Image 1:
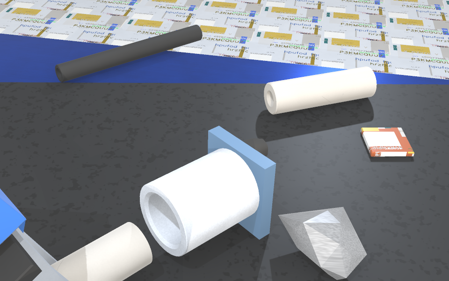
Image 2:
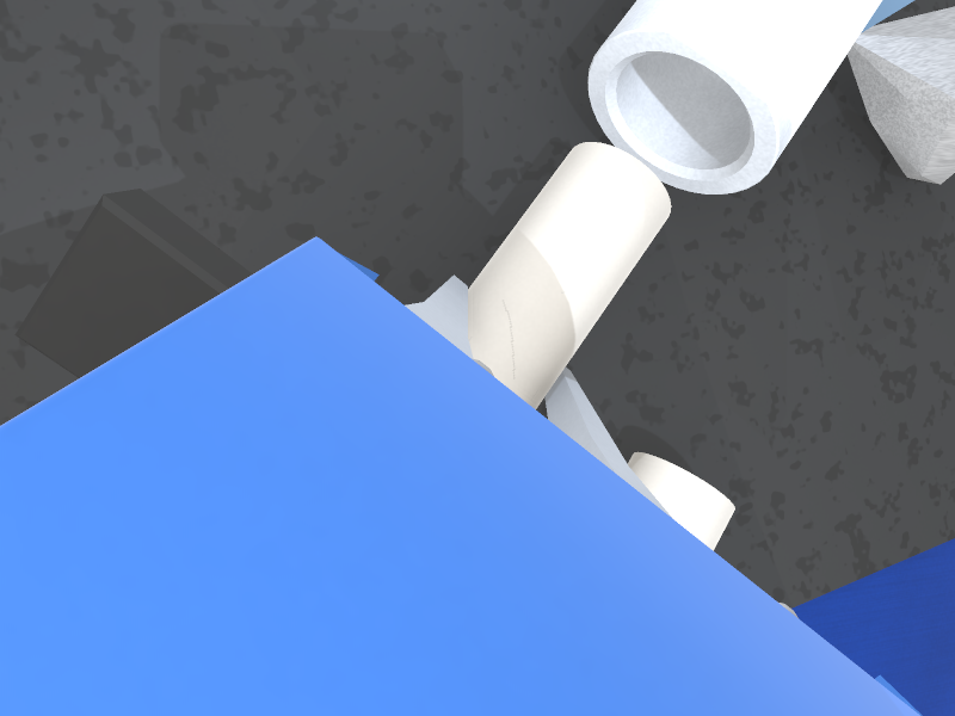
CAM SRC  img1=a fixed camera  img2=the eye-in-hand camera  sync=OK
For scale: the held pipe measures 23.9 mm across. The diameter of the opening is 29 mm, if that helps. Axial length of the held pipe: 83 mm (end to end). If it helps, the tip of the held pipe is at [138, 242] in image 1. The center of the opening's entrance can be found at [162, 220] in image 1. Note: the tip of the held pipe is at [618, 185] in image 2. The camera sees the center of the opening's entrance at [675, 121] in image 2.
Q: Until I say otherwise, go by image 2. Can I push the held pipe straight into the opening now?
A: Not yet. Swing the held pipe's rear end 2° nearer to the camera, pivoting on its tip. Shift the held pipe 1.8 mm to the right and 6.4 mm nearer to the camera. Then slide it straight in.
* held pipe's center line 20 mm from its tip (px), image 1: [104, 262]
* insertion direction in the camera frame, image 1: [0.76, -0.36, 0.55]
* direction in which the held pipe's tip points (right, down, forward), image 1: [0.75, -0.40, 0.53]
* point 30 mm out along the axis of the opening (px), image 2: [594, 235]
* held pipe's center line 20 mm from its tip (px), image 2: [563, 262]
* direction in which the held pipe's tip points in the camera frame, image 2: [0.58, -0.80, 0.17]
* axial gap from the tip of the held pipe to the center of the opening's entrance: 14.9 mm
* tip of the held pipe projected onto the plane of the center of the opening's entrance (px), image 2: [656, 133]
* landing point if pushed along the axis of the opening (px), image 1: [162, 230]
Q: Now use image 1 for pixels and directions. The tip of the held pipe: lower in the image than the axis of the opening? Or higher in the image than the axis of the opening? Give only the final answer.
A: lower
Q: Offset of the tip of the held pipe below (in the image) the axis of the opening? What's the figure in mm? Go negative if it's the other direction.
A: +4.2
